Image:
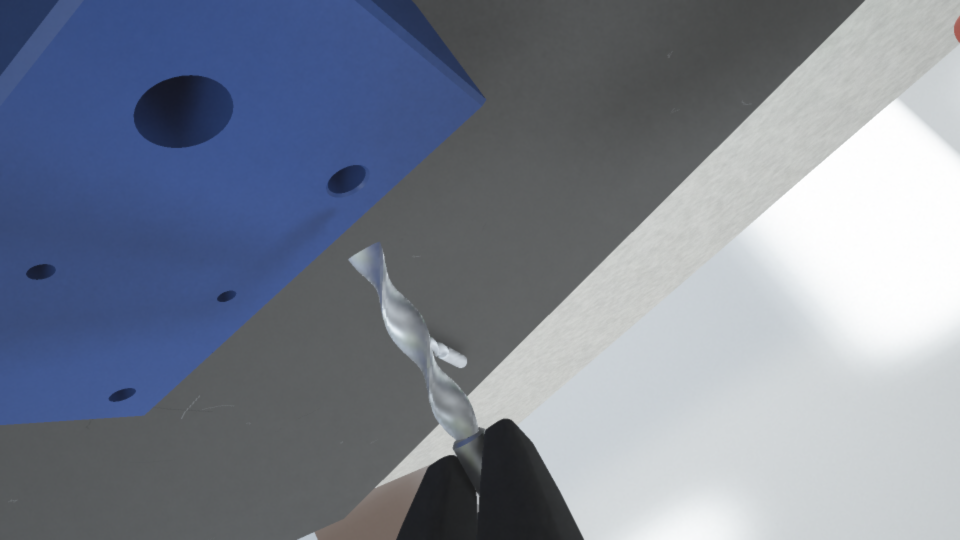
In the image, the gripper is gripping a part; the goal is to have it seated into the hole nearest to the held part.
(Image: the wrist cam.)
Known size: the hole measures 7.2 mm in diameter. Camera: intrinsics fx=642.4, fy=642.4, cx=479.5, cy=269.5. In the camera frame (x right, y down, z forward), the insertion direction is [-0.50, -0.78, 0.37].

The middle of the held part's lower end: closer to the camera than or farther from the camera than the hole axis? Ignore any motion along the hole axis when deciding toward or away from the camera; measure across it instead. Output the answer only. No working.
Farther
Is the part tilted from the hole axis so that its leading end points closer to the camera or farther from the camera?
Closer
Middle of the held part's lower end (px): [363, 250]
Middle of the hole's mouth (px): [348, 181]
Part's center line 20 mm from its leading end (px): [417, 347]
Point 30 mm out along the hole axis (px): [428, 319]
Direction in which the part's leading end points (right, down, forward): [-0.49, -0.87, 0.04]
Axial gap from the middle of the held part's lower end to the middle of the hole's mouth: 0.92 cm
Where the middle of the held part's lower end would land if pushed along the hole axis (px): [342, 212]
